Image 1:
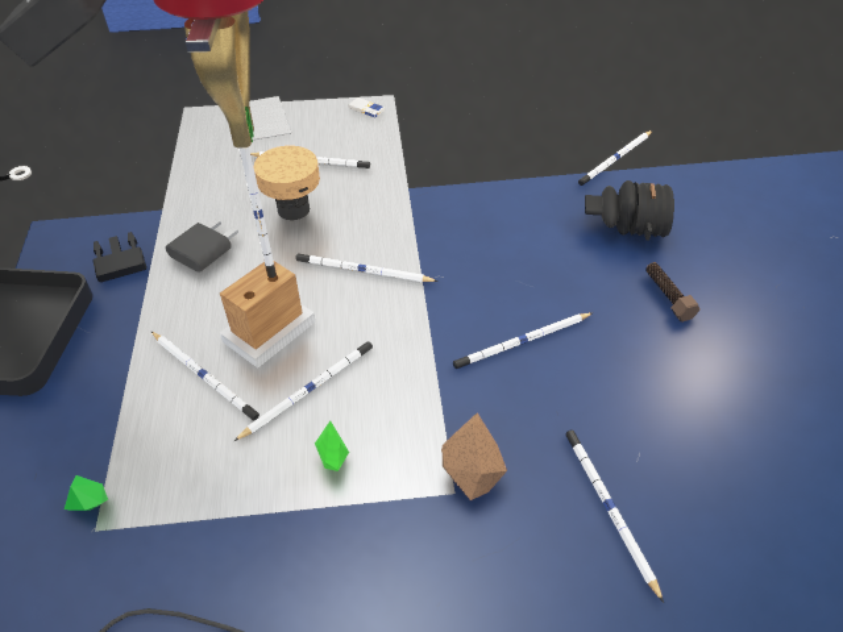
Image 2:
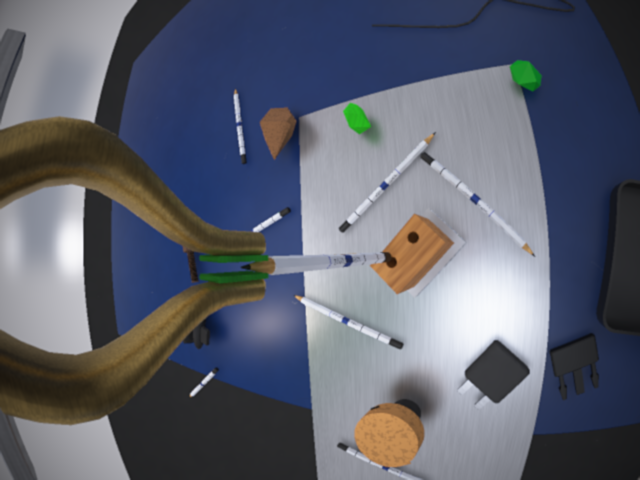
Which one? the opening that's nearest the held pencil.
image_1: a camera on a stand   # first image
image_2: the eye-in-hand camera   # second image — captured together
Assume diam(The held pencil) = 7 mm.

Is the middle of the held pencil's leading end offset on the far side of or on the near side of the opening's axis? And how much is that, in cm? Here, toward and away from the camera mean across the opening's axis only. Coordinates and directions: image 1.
0.4 cm to the near side

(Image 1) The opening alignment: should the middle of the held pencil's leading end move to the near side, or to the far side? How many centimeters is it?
0.4 cm to the far side

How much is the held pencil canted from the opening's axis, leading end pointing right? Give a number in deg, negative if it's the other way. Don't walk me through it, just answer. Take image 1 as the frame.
0
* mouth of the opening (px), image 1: (272, 277)
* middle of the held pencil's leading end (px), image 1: (272, 275)
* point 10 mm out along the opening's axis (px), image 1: (270, 268)
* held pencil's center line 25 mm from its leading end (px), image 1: (266, 251)
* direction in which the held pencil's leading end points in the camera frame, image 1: [0.00, 0.68, 0.73]
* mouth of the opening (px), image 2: (391, 262)
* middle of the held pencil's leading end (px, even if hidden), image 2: (387, 256)
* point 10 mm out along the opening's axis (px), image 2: (386, 262)
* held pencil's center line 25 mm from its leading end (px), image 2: (373, 258)
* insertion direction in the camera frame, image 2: [0.53, 0.03, 0.85]
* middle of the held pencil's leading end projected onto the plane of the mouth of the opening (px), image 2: (390, 256)
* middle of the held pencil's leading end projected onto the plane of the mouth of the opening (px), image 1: (273, 281)

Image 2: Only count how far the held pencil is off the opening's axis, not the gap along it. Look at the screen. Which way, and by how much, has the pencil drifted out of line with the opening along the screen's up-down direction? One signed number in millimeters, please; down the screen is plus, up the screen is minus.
-4 mm

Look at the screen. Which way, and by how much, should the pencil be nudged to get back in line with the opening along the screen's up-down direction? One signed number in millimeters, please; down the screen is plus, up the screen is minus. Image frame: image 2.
+4 mm
